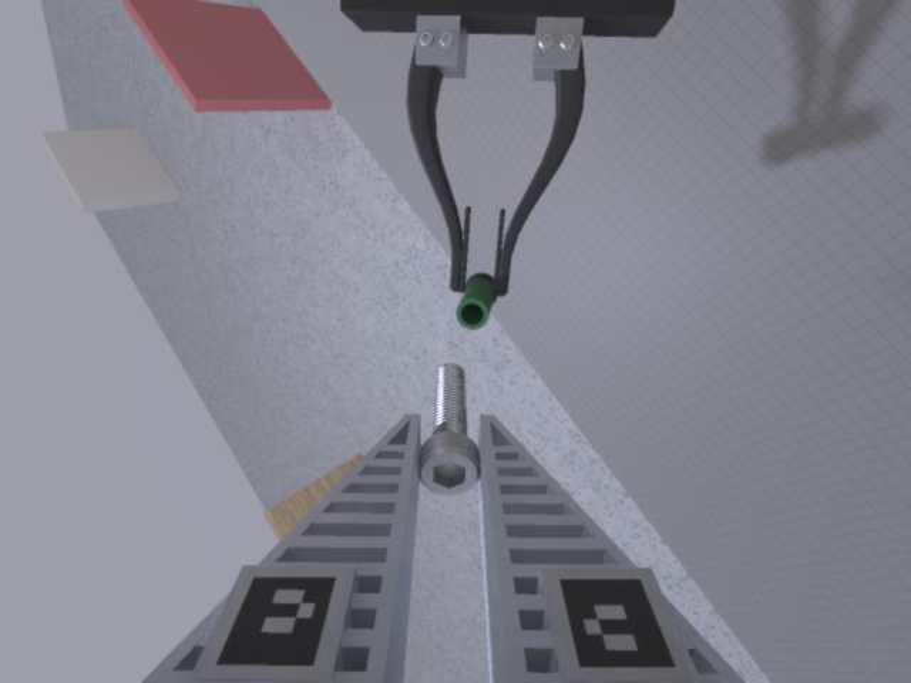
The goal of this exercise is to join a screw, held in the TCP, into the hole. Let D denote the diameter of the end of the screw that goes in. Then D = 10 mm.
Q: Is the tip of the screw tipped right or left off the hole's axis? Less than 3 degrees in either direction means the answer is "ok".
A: left

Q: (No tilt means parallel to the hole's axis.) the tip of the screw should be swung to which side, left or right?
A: right

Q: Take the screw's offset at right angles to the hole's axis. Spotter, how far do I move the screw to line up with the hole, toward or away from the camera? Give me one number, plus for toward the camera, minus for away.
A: +1 mm

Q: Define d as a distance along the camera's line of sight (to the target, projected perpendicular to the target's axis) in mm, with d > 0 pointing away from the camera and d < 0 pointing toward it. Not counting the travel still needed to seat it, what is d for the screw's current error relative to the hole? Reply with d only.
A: 1

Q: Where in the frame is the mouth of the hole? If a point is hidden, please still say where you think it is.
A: [472, 314]

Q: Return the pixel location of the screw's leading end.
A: [450, 374]

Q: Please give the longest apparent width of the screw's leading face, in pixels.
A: 28 px

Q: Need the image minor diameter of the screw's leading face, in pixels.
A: 24 px

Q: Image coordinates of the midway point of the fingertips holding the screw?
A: [449, 439]

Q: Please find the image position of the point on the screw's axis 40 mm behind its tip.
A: [449, 452]

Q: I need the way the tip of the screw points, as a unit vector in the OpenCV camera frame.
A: [0.00, -0.44, 0.90]

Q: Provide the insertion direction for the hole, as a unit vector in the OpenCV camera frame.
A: [0.17, -0.42, 0.89]

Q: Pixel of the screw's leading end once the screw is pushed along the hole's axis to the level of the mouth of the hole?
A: [472, 317]
